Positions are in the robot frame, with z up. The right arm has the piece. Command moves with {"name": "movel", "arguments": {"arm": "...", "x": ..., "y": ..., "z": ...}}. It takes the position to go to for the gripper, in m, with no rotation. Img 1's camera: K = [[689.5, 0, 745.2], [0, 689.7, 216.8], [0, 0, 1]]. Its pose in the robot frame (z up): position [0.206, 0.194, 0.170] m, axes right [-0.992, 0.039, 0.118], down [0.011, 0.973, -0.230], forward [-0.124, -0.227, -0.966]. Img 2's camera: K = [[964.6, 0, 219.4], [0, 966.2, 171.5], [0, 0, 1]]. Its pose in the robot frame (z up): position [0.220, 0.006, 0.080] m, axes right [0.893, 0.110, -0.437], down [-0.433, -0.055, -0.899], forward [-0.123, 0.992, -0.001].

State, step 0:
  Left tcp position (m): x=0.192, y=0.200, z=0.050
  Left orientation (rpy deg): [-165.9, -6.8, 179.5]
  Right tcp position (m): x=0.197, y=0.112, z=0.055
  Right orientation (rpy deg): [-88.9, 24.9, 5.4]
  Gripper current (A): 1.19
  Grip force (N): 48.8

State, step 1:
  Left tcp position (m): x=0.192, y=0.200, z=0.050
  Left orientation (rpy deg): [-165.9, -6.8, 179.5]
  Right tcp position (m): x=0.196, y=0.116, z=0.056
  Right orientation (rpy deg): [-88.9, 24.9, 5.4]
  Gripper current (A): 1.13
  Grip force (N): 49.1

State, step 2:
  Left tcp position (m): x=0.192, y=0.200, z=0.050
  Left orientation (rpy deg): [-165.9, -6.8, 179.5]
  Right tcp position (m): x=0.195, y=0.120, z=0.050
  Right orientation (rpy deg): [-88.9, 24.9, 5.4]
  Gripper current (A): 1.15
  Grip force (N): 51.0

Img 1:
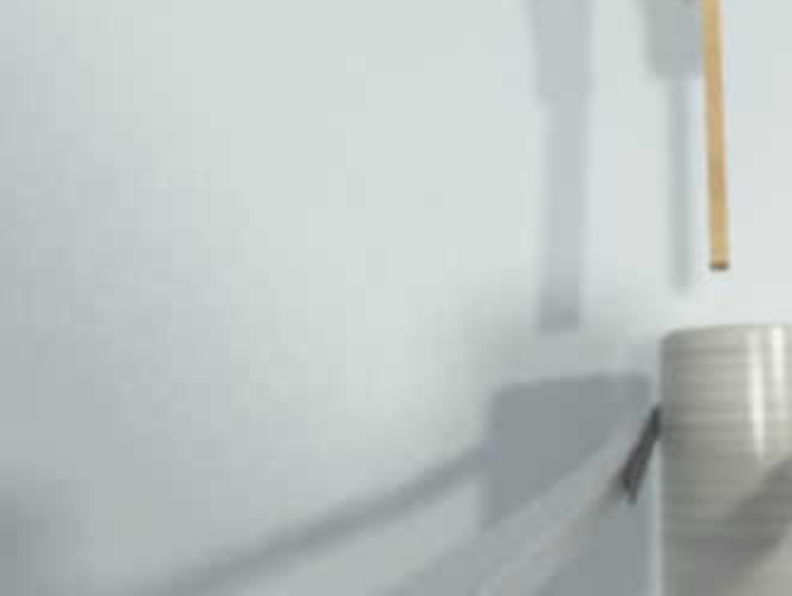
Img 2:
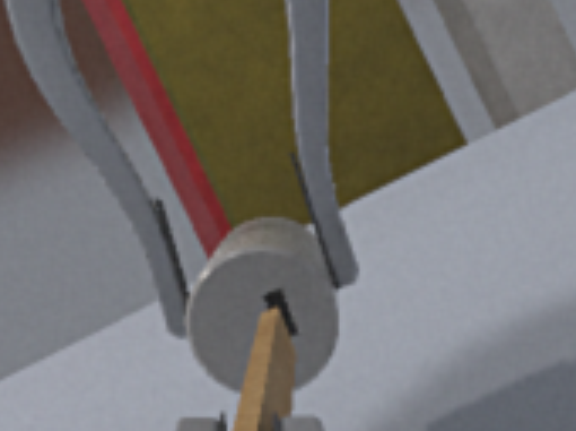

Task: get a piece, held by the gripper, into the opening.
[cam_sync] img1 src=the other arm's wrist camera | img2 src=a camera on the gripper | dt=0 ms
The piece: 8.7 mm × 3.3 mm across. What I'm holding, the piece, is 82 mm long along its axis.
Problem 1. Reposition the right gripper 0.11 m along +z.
{"name": "movel", "arguments": {"arm": "right", "x": 0.195, "y": 0.120, "z": 0.160}}

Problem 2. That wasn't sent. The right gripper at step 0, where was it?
x=0.197, y=0.112, z=0.055

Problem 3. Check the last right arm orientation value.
[-88.9, 24.9, 5.4]
